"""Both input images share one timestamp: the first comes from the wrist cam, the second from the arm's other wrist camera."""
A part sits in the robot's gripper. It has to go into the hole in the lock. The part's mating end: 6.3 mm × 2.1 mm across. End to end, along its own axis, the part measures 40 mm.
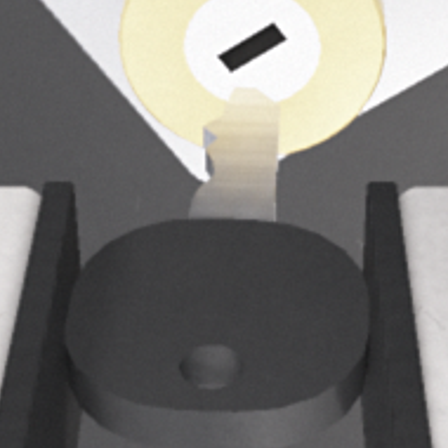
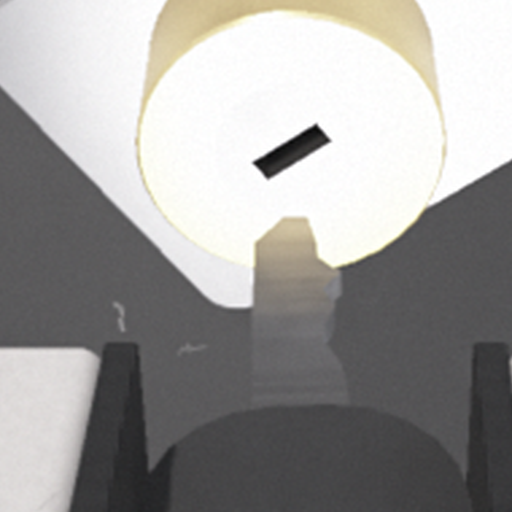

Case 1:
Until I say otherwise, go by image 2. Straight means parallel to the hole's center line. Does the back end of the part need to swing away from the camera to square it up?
No

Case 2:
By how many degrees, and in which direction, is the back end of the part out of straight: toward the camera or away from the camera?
2°, away from the camera

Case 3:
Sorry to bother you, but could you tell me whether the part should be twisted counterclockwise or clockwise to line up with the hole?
Counterclockwise
